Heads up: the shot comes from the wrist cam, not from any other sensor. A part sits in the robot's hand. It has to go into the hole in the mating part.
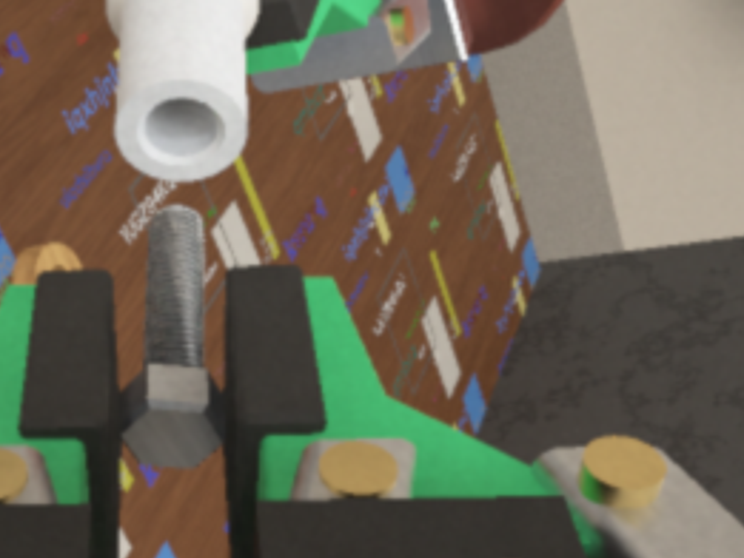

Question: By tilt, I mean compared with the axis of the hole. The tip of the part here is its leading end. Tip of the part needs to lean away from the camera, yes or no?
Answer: No
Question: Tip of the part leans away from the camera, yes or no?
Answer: Yes
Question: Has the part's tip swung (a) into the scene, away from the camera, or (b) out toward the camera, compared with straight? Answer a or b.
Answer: a
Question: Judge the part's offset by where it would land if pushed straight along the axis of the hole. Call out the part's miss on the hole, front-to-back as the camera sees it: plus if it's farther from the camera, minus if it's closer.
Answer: +6 mm
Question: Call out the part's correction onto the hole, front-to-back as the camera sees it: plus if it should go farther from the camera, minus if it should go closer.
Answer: -6 mm
